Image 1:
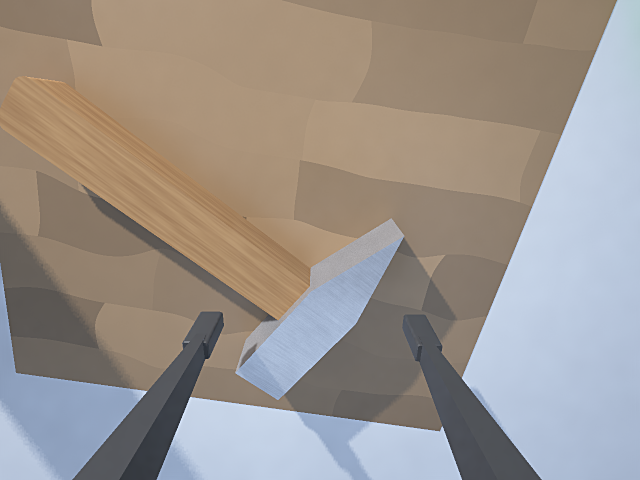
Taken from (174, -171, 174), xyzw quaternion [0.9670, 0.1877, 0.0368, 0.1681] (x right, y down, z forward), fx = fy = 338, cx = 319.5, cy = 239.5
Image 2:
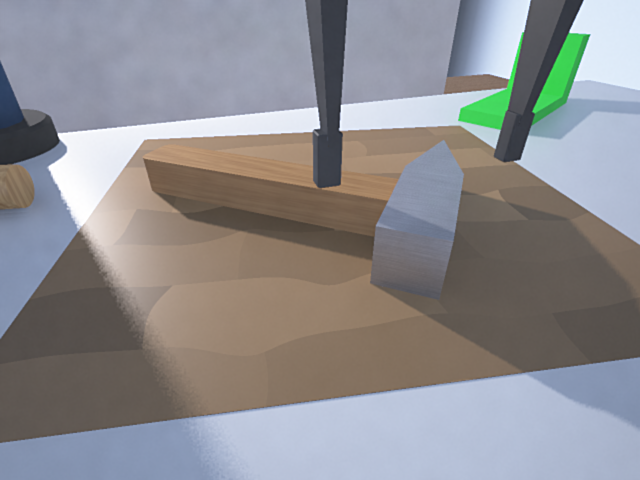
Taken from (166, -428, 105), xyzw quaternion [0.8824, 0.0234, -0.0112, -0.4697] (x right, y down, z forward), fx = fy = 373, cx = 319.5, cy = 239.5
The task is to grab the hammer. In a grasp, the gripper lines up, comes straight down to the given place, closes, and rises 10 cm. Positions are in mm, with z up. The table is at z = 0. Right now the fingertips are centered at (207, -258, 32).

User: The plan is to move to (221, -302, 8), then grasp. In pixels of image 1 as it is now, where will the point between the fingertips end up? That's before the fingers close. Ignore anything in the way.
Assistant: (307, 363)

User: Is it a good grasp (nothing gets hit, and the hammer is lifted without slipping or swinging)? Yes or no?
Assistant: No

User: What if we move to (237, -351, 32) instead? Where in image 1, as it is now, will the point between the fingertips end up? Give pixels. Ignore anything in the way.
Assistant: (302, 463)
